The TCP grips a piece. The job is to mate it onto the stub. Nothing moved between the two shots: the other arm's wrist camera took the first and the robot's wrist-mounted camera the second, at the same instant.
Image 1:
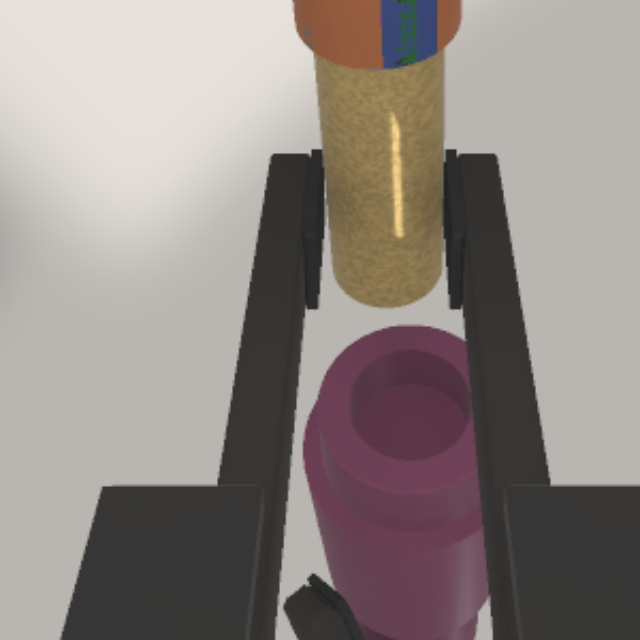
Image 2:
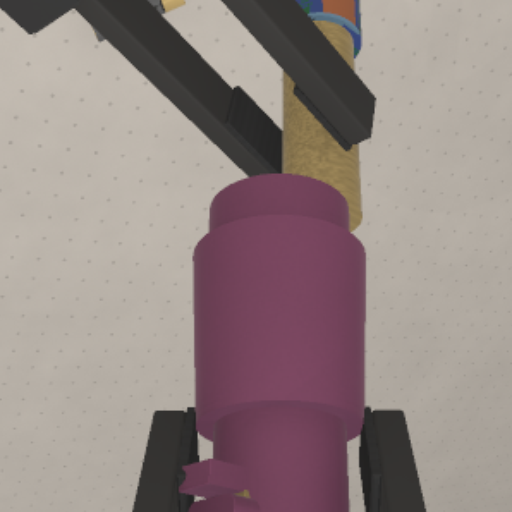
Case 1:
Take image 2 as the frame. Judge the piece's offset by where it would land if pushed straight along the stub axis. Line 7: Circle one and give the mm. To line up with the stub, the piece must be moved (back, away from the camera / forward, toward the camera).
Back, away from the camera, 19.2 mm

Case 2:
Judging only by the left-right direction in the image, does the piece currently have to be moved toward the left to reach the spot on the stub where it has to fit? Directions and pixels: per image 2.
No

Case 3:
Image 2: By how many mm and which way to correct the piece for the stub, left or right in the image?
10.0 mm right
